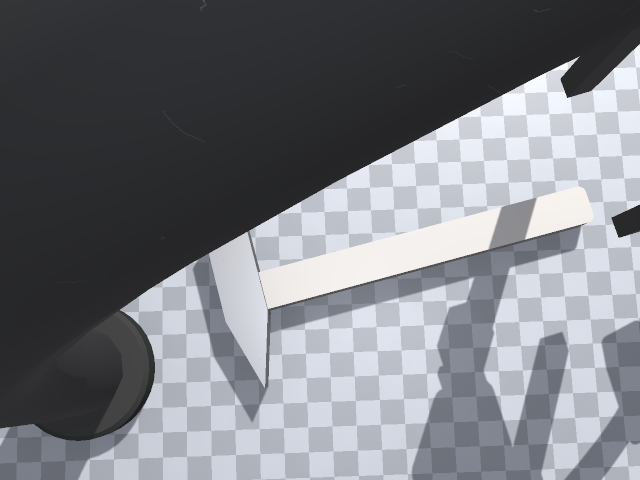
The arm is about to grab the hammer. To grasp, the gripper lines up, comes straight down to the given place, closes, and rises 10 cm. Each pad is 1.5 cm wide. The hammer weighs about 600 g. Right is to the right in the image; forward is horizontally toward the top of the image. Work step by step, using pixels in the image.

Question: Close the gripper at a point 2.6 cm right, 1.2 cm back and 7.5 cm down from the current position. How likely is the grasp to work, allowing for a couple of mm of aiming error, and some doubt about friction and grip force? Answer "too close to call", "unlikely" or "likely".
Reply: Open fingertips: (580, 148) and (617, 251)
Their height above the table: 0.7 cm
Way in: clear.
Between the pads: nothing. They close 0.5 cm to the side of it.
Answer: unlikely
